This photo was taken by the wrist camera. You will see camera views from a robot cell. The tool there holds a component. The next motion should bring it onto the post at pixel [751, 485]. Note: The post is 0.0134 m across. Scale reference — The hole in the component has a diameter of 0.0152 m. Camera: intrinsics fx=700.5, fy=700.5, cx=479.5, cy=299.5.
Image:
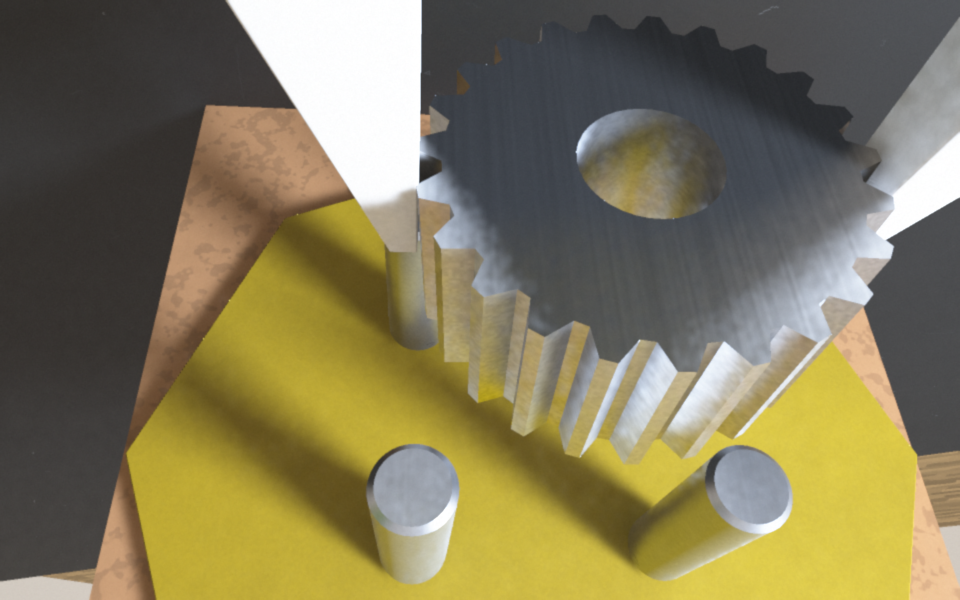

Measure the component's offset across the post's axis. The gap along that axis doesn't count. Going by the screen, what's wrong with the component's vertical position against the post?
It's high

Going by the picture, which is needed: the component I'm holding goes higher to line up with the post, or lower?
lower

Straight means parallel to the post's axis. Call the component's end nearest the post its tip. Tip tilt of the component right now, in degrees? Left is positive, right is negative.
-3°

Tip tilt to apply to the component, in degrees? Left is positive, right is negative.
+3°

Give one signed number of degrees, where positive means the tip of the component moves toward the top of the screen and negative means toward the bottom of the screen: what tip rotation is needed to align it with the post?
3

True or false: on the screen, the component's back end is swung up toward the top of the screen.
True

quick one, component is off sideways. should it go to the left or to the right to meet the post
to the right

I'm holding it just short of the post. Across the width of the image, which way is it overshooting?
To the left.

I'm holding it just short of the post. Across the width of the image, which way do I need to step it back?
To the right.
